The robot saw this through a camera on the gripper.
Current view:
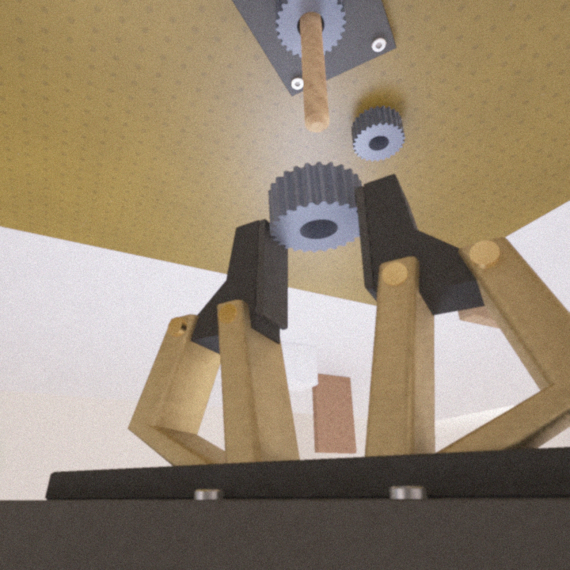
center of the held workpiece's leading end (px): [314, 192]
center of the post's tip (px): [317, 127]
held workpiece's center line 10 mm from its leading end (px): [318, 227]
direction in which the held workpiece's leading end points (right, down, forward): [-0.06, -0.92, 0.39]
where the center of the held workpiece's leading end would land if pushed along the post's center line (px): [310, 118]
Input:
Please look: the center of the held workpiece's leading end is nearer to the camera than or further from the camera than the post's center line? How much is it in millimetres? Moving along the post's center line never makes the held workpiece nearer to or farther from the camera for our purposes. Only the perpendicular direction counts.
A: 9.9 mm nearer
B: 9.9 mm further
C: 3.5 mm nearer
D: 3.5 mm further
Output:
C
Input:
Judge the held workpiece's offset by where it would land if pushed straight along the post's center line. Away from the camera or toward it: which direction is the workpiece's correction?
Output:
Away from the camera.
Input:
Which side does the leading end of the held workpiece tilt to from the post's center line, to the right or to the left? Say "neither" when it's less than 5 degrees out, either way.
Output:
neither
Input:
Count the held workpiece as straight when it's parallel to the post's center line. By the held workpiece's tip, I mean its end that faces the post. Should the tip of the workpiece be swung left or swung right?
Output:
It should be swung right.
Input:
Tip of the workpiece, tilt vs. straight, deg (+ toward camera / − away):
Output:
4°
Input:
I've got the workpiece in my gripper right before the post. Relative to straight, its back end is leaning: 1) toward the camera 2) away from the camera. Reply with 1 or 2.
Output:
2
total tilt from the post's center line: 4 degrees
